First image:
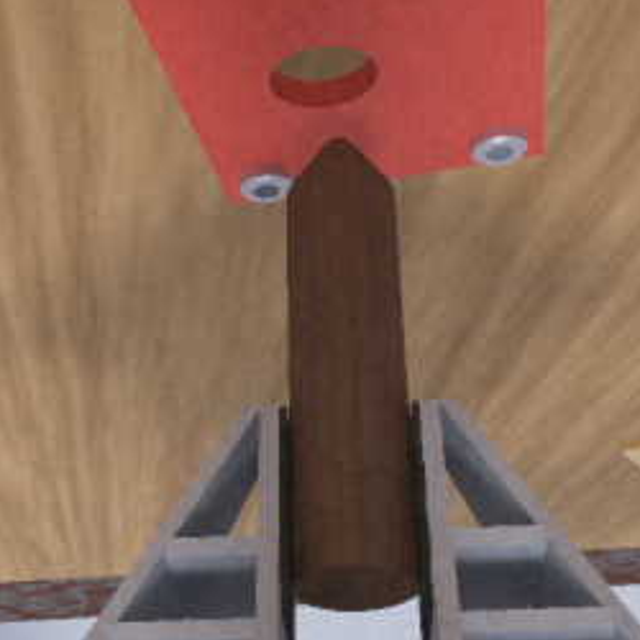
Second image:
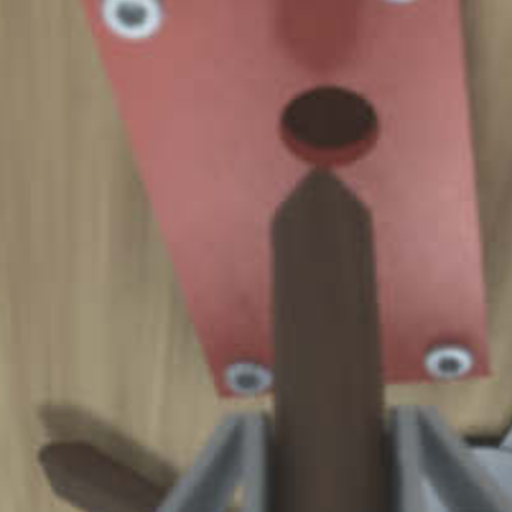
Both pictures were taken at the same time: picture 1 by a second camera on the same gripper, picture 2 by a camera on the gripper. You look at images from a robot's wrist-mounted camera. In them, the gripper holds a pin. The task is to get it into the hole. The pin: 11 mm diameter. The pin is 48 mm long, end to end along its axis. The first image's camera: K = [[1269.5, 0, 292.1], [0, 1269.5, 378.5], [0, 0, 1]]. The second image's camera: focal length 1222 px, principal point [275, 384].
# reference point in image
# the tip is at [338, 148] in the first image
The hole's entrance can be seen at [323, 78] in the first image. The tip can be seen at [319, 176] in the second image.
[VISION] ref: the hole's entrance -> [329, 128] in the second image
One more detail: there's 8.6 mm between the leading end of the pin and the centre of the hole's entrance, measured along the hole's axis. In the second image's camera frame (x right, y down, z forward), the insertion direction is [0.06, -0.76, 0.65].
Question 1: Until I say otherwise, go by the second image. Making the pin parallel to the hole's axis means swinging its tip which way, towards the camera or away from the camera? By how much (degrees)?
Away, 10°

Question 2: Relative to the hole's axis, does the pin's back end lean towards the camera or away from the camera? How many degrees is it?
Away, 10°

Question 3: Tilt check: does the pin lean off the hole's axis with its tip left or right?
Left

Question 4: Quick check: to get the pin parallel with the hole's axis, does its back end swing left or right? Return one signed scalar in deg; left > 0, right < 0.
+4

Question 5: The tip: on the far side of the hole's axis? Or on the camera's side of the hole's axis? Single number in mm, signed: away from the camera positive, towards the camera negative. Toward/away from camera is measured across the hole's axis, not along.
0.0
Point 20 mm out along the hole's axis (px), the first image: [341, 247]
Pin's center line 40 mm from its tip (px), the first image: [352, 498]
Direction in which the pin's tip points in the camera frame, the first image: [-0.01, -0.86, 0.50]
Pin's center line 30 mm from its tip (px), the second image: [329, 415]
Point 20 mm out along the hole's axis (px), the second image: [323, 247]
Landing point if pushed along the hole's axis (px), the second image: [322, 127]
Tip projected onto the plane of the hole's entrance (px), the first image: [330, 77]
